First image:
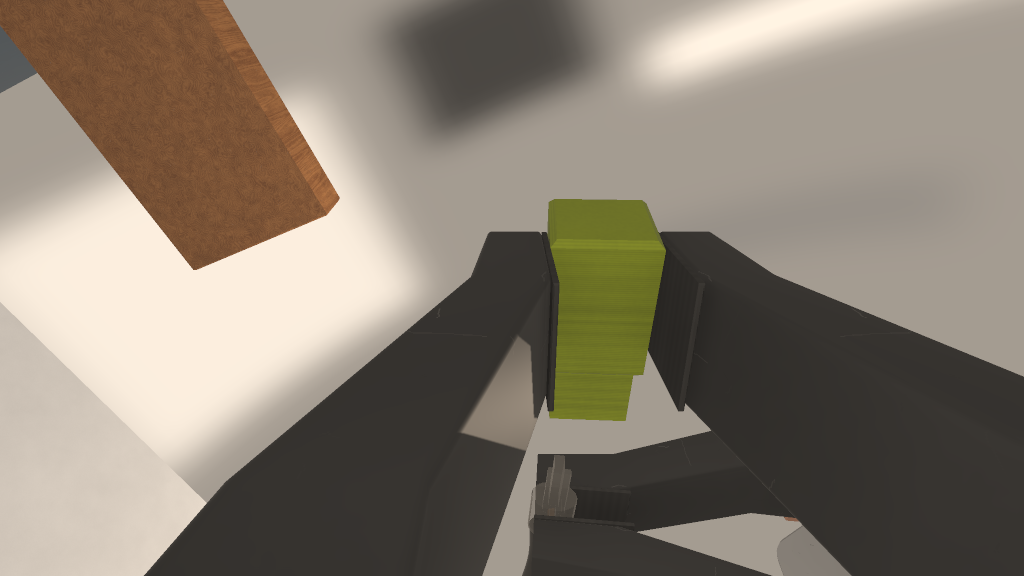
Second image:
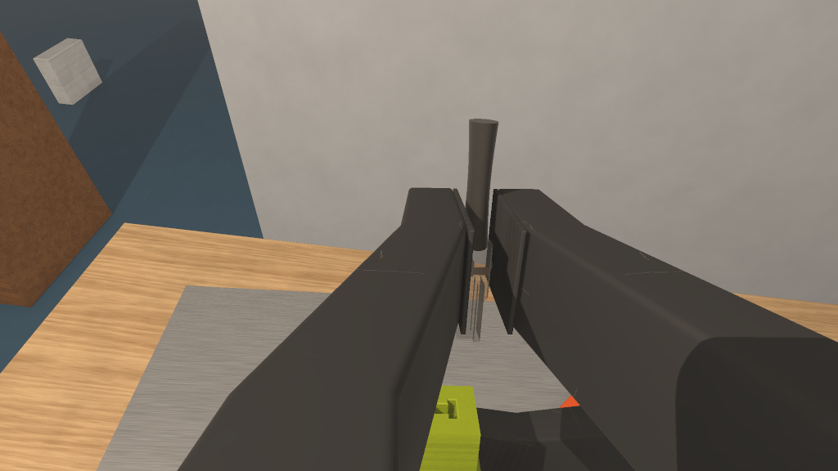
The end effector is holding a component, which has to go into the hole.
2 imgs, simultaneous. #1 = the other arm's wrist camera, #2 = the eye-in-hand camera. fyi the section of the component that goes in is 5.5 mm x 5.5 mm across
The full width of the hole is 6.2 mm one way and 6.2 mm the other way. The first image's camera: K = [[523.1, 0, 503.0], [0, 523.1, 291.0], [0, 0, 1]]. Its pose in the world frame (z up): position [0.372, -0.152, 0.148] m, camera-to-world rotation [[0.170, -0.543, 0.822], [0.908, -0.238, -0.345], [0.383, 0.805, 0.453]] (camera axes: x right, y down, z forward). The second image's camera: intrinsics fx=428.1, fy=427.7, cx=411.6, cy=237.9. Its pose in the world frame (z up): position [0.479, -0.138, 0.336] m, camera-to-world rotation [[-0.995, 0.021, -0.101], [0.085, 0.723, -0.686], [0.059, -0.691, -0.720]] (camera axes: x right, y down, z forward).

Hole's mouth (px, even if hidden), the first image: (584, 392)
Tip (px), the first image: (559, 464)
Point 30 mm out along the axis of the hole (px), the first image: (575, 477)
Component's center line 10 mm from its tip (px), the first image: (555, 490)
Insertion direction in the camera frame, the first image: [-0.01, -0.84, -0.55]
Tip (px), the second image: (466, 336)
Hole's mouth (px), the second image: (445, 408)
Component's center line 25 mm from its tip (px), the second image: (474, 242)
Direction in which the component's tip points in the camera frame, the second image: [-0.02, 0.94, 0.35]
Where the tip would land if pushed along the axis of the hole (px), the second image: (461, 394)
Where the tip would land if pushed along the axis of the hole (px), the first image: (564, 407)
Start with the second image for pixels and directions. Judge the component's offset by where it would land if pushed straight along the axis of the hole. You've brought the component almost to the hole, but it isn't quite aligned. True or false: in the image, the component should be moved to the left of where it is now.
True
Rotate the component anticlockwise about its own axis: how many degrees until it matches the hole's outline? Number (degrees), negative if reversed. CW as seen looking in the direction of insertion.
-2
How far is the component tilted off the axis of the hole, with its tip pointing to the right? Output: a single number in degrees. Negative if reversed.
0
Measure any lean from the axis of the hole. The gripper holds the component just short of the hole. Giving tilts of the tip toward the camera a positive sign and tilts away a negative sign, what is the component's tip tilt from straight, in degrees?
+4°
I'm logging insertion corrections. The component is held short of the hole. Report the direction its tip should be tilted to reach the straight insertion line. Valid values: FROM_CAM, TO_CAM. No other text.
FROM_CAM
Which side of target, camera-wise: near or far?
Far.
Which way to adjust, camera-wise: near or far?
Near.
